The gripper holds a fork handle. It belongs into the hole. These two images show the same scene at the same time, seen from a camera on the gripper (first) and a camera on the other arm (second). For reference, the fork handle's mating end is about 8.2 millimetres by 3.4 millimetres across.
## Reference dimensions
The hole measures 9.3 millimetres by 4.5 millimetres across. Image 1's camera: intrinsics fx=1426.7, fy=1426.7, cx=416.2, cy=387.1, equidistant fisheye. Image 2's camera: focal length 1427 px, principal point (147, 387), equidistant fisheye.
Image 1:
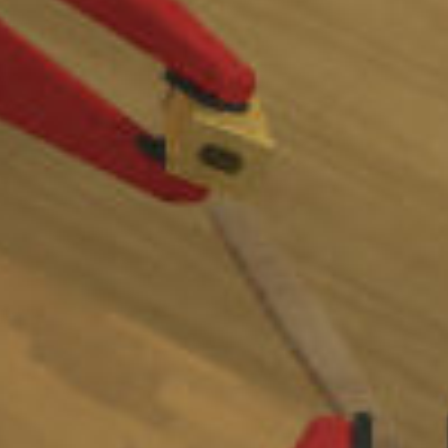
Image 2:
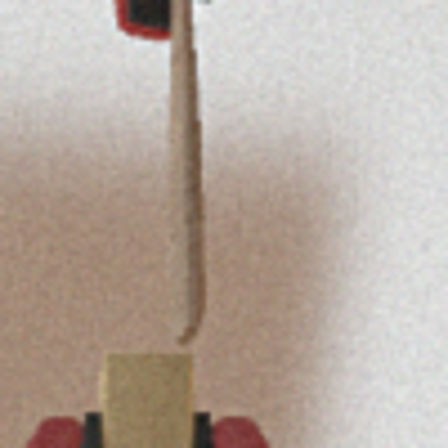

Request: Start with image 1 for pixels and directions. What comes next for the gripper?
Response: Tilt the fork handle's back end 11 degrees left and 8 degrees towards the camera, pivoting on its leading end. Turn it 25 degrees clockwise, as seen from its back end. Shift the fork handle 1.4 mm right and 6.2 mm towards the camera. Then slide it straight in.
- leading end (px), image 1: (222, 205)
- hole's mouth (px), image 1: (220, 159)
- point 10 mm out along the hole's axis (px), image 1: (224, 175)
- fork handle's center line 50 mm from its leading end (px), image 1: (307, 334)
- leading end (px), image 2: (187, 336)
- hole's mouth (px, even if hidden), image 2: (147, 379)
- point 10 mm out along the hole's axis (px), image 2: (147, 319)
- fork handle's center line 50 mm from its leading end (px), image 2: (184, 122)
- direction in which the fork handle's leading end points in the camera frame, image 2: [-0.01, 0.76, -0.65]
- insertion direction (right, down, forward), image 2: [0.00, 0.89, -0.46]
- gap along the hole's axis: 8.5 mm
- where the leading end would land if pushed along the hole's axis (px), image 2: (188, 387)
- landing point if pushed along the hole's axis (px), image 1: (219, 190)
